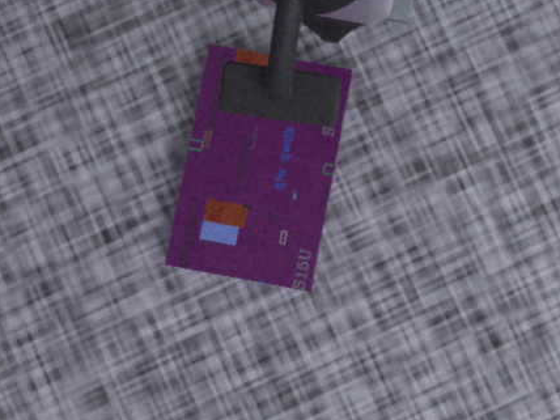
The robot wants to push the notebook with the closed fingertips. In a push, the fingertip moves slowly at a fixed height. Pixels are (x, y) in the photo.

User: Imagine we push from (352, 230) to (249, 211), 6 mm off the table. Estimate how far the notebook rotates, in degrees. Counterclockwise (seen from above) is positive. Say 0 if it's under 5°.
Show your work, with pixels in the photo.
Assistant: In the photo, it goes mostly left.
The center of mass is at (260, 168).
The push's line passes below the center of mass.
Pushing left, below the center of mass, turns it clockwise.
Answer: -26
